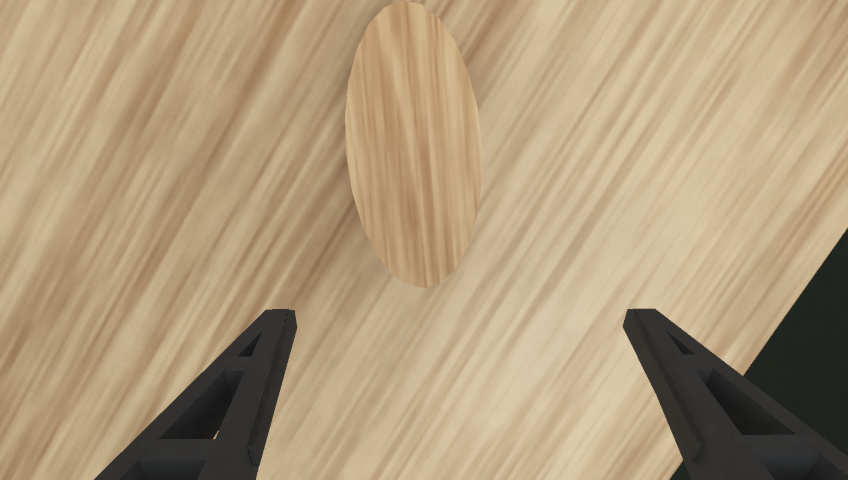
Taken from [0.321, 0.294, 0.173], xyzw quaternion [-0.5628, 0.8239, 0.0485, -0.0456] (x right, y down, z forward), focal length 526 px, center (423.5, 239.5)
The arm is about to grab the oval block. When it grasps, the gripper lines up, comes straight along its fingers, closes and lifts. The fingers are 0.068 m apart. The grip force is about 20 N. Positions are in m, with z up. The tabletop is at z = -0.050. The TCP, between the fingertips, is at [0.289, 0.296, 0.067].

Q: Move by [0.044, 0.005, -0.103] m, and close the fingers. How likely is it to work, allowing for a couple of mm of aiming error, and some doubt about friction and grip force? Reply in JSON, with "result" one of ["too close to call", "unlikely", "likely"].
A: {"result": "too close to call"}

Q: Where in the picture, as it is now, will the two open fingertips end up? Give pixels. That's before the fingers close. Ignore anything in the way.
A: [298, 145] and [472, 146]

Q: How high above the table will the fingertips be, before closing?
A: 0.014 m

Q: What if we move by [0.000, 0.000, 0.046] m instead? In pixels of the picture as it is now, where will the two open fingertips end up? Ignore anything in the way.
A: [211, 426] and [774, 422]

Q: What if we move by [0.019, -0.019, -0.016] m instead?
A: [355, 194] and [648, 195]

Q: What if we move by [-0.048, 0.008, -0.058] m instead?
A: [370, 410] and [576, 409]

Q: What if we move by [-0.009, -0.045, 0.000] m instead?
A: [517, 280] and [843, 280]

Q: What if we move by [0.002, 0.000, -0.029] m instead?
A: [316, 279] and [578, 278]

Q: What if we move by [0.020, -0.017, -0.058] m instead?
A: [362, 187] and [580, 187]

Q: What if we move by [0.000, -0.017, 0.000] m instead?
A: [371, 289] and [700, 288]

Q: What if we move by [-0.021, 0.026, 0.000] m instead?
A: [223, 452] and [542, 449]
